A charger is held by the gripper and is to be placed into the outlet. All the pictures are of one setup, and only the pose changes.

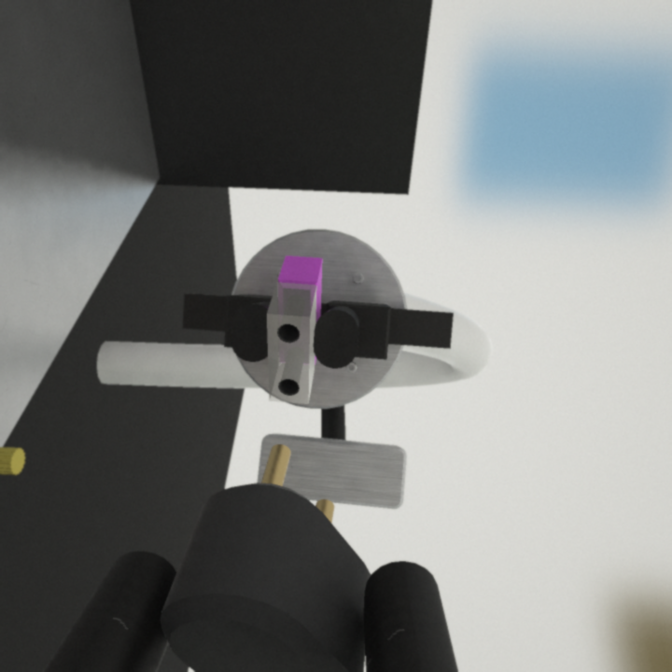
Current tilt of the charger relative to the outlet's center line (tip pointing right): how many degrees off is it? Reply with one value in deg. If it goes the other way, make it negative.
+3
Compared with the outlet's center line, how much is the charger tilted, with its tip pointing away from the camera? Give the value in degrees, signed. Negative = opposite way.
-2
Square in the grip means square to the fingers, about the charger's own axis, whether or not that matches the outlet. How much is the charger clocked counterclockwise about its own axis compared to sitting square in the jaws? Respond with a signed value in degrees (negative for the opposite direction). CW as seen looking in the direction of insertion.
+31
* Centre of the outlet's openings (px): [288, 361]
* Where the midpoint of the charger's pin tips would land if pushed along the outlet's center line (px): [321, 365]
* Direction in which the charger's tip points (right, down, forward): [0.13, -0.57, 0.81]

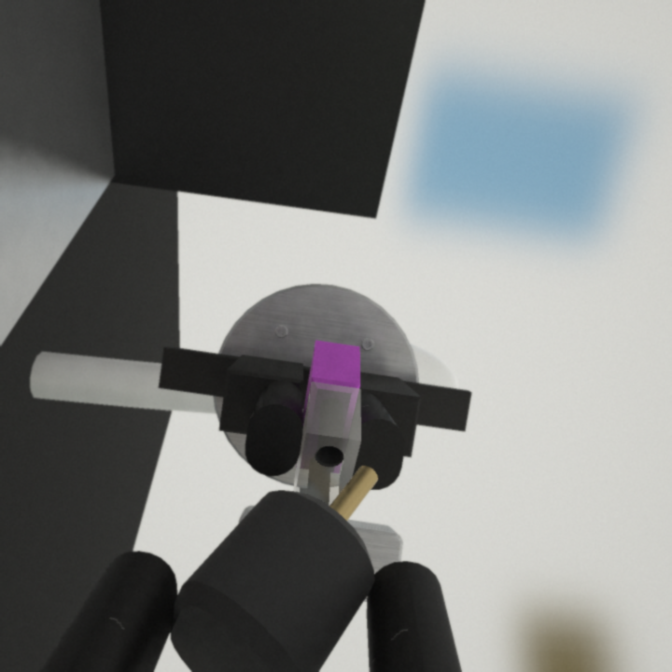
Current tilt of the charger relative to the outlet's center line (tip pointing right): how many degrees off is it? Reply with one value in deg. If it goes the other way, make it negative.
+31
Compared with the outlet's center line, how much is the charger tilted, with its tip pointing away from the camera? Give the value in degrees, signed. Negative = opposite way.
-4
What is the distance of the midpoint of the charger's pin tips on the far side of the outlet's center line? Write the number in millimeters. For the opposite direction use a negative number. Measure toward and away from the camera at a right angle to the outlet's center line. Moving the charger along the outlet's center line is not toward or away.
-2.4
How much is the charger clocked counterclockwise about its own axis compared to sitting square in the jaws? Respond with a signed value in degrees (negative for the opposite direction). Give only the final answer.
-21
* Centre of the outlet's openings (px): [322, 486]
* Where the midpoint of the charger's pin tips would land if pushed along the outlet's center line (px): [353, 480]
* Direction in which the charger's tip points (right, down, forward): [0.55, -0.50, 0.67]

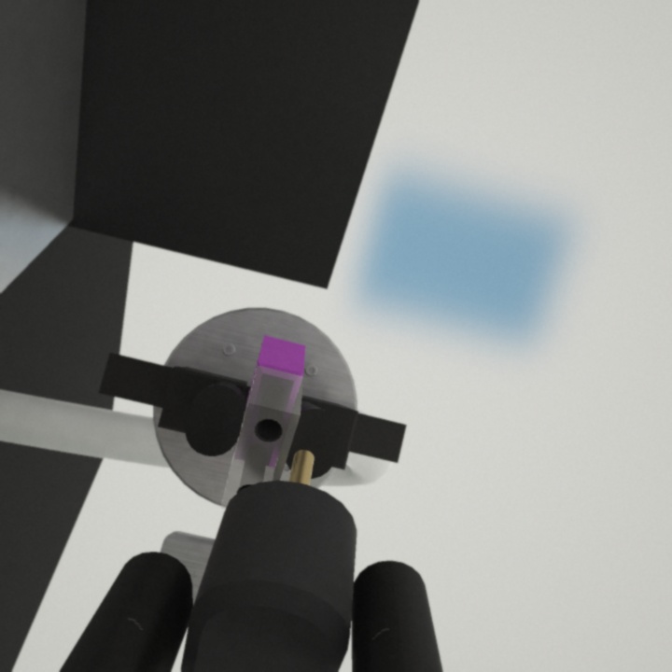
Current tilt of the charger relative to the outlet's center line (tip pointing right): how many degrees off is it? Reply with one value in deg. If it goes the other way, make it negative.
+5
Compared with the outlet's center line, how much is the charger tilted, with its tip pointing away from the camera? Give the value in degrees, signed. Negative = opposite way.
-5
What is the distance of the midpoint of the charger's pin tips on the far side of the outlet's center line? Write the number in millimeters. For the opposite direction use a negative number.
+1.8
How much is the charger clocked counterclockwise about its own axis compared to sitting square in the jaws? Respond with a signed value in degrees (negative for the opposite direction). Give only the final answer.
-12
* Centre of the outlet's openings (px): [258, 463]
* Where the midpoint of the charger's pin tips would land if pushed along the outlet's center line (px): [296, 473]
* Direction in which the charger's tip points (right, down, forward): [0.09, -0.49, 0.87]

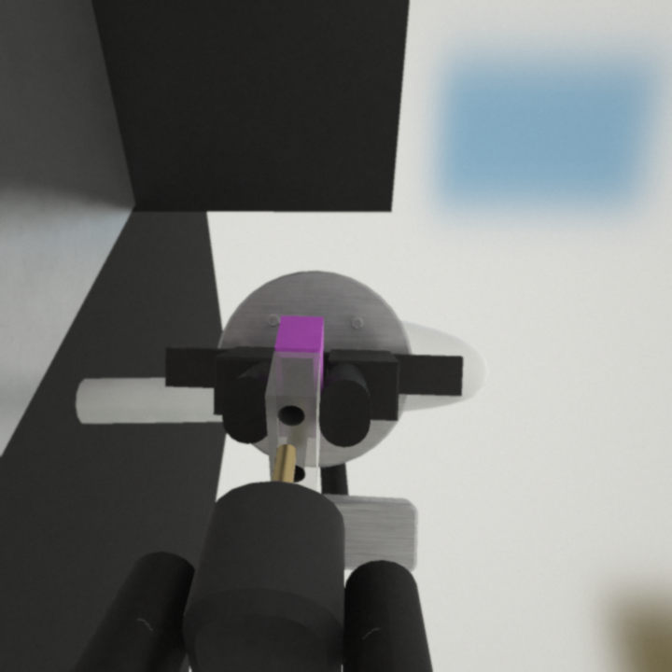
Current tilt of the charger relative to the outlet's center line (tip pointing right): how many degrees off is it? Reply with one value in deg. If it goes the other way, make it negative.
0
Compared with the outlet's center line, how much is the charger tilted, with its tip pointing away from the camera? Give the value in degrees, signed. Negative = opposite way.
0
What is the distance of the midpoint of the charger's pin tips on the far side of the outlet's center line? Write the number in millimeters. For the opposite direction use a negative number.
0.0
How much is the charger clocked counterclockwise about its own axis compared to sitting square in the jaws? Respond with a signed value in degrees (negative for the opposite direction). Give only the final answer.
0
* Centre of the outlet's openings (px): [292, 445]
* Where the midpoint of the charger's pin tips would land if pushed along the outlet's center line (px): [292, 445]
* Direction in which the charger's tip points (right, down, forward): [0.03, -0.54, 0.84]
